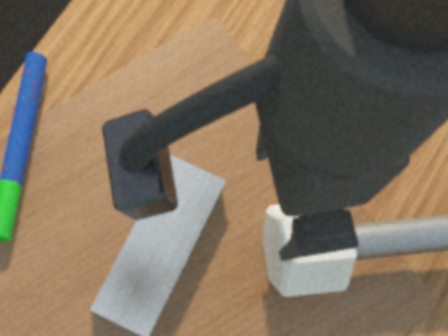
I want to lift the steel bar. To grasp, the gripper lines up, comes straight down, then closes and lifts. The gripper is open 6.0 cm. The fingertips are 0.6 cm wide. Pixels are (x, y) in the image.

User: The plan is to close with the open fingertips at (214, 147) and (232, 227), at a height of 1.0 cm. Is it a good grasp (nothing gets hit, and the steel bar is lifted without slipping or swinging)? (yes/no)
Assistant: no
